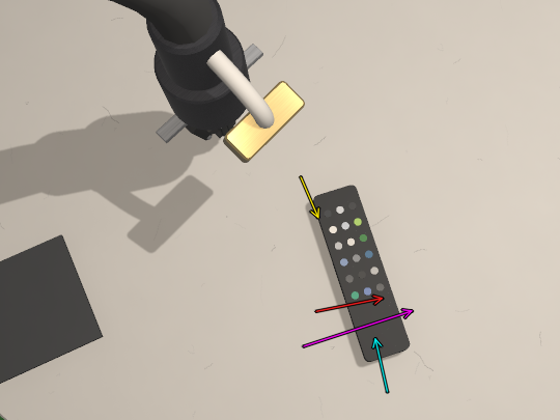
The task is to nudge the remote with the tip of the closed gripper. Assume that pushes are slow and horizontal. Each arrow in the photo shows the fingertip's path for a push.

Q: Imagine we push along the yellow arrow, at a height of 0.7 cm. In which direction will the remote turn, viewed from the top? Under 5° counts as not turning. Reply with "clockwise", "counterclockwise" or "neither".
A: neither
